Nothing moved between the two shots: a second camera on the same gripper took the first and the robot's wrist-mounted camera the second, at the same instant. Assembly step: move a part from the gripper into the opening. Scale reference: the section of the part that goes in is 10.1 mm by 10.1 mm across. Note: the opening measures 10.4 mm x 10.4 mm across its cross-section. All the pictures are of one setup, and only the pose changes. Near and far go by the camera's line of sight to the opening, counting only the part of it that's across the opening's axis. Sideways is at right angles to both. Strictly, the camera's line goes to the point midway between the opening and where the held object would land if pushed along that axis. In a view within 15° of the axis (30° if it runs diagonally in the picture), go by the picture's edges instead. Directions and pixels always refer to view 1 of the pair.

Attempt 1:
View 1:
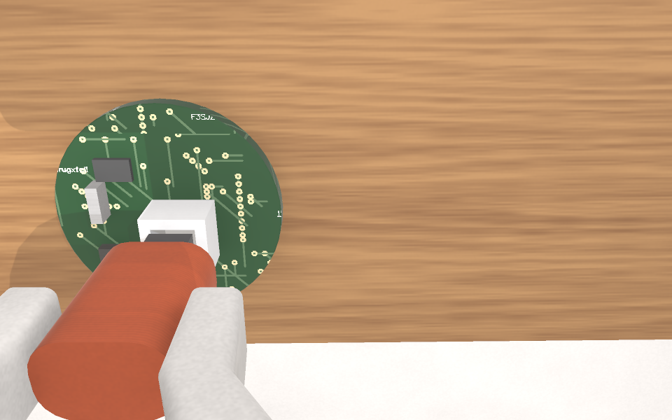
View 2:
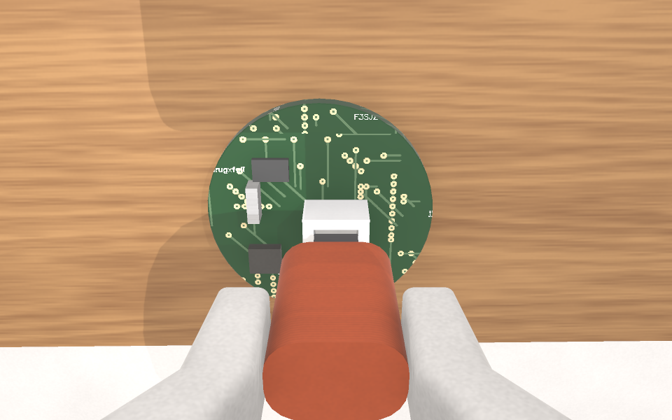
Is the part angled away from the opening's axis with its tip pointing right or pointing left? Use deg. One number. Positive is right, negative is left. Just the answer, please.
0
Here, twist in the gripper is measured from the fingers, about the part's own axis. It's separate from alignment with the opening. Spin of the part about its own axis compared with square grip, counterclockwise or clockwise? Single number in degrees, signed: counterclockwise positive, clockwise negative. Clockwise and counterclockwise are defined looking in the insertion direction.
0
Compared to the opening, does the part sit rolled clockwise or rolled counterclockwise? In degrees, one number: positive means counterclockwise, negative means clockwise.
0
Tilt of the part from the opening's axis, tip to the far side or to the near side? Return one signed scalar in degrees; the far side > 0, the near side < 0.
0

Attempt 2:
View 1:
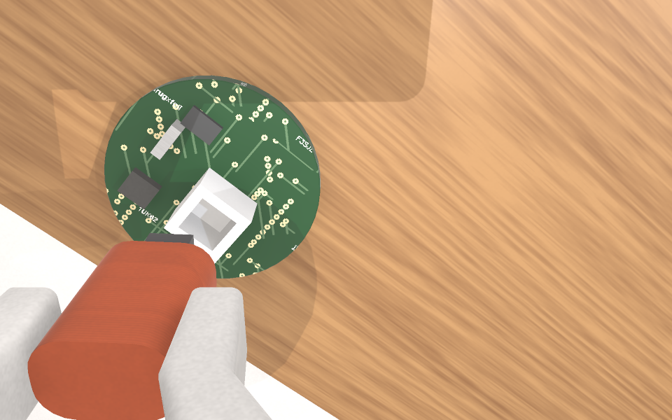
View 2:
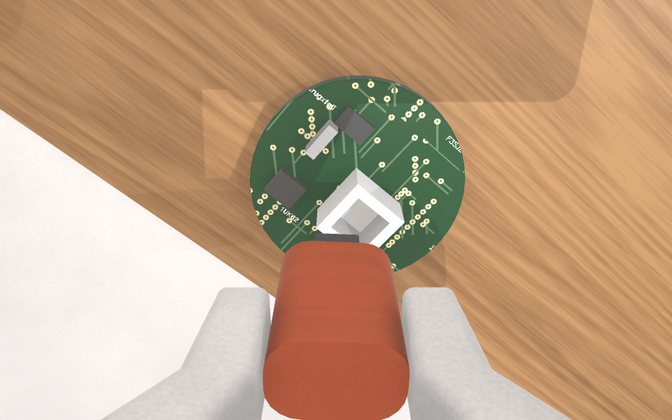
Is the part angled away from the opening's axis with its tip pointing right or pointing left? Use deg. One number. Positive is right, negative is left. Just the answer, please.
0
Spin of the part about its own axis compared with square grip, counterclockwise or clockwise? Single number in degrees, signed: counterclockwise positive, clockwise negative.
-3
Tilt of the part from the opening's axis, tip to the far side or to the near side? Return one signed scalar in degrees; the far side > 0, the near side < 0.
0

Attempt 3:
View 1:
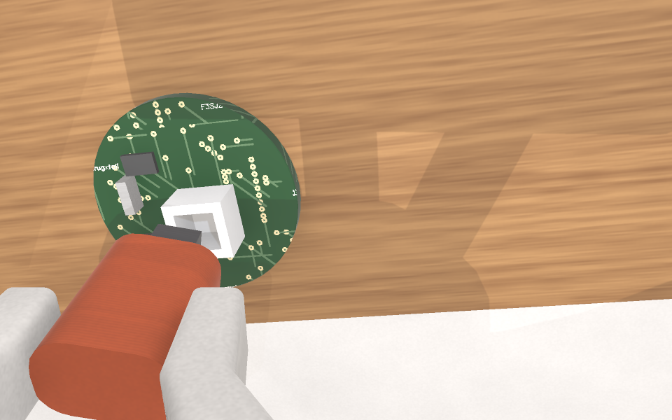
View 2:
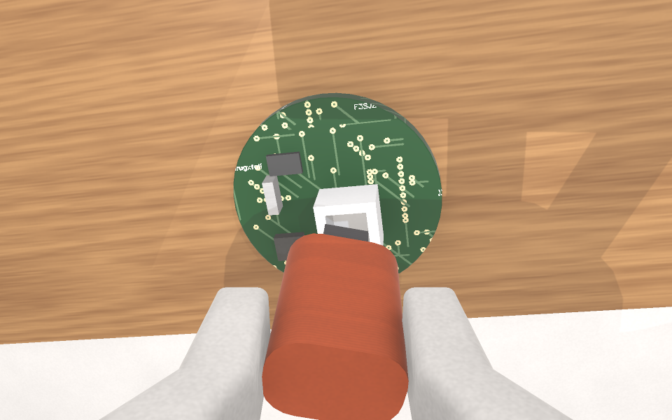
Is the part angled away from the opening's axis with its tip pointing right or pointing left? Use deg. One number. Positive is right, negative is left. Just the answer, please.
-5
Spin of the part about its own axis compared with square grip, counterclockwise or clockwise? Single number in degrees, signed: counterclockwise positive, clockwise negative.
-10
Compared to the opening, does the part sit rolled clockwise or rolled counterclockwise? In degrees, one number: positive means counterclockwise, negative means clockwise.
-18

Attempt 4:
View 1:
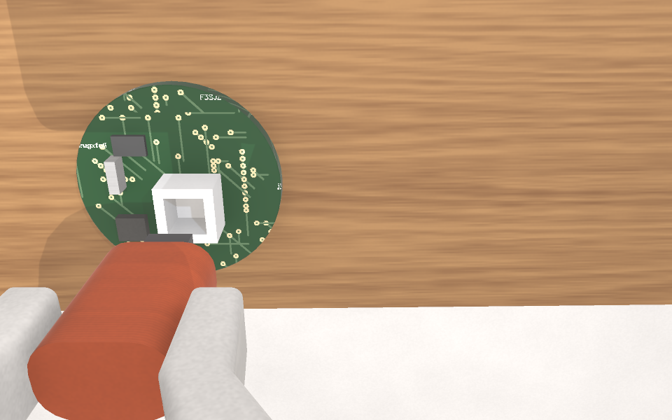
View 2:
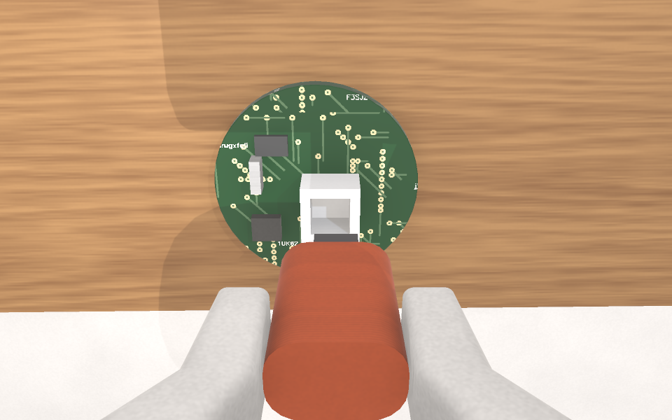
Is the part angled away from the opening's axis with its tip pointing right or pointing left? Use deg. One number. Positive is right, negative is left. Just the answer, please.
0
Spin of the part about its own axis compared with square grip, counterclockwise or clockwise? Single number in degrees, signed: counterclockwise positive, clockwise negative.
0
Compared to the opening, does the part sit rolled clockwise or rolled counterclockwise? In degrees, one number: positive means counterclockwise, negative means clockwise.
0
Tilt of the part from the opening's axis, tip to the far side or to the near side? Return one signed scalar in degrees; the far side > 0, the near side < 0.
0
